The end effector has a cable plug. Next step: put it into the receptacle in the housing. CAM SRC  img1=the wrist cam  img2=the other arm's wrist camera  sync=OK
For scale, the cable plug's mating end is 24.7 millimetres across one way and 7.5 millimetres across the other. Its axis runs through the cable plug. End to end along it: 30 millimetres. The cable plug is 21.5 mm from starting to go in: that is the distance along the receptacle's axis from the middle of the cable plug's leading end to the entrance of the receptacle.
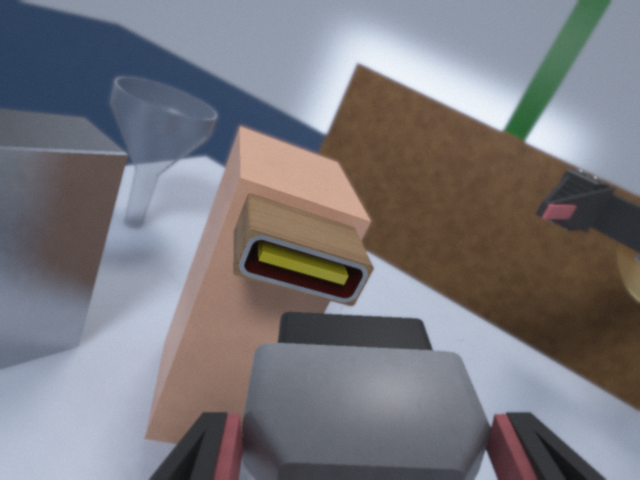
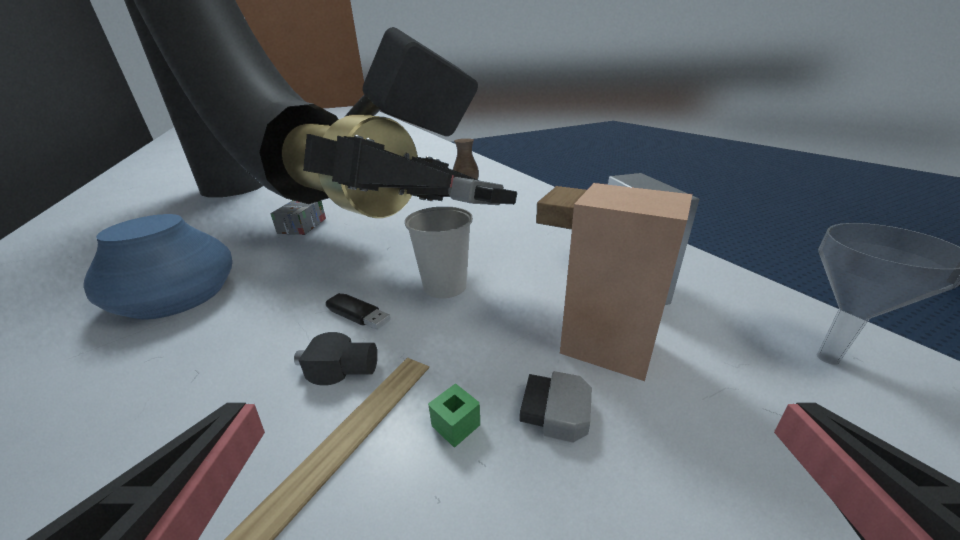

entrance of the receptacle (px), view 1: [305, 270]

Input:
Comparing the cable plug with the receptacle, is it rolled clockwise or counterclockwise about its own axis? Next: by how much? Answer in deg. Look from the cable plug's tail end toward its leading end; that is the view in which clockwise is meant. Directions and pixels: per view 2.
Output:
counterclockwise, 19 degrees

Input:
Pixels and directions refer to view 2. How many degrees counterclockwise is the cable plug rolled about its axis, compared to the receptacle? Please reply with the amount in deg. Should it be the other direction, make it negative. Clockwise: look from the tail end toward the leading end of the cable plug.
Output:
19
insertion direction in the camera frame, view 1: [-0.14, -0.47, 0.87]
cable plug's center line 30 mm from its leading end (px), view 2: [461, 188]
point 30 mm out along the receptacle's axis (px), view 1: [328, 370]

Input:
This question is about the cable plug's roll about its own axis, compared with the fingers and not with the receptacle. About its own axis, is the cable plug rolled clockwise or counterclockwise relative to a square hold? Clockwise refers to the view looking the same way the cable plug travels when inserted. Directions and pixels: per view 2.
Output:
clockwise
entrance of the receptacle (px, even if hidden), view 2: [546, 204]

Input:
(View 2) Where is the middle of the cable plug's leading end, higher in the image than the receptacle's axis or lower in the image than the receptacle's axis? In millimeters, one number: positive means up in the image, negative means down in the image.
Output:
0
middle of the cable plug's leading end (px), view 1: [351, 331]
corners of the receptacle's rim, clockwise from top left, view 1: [254, 237], [366, 270], [350, 300], [241, 270]
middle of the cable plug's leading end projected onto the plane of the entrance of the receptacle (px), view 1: [330, 267]
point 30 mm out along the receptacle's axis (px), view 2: [494, 196]
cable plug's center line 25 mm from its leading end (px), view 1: [365, 452]
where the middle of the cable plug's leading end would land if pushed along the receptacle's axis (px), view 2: [543, 202]
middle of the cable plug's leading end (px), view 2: [504, 196]

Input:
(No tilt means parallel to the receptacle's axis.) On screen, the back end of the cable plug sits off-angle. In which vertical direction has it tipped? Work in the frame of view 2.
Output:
Up

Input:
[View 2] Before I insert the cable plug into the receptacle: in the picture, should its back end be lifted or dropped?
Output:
Dropped

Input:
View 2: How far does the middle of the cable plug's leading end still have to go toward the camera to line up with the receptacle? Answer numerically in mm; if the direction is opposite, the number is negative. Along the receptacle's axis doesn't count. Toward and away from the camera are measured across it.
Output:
-5

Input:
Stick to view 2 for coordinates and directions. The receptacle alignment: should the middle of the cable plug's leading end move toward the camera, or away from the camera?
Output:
away

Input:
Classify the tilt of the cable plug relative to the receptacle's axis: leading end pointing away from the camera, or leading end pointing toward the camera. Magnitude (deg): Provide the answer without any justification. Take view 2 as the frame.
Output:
toward, 8 degrees

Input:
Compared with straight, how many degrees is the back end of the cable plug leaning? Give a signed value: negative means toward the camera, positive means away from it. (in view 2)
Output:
+8°

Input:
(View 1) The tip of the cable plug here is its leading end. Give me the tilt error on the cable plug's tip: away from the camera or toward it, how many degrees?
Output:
Away from the camera, 4°

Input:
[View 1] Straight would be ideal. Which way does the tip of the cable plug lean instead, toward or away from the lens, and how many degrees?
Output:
Away from the lens, 4°
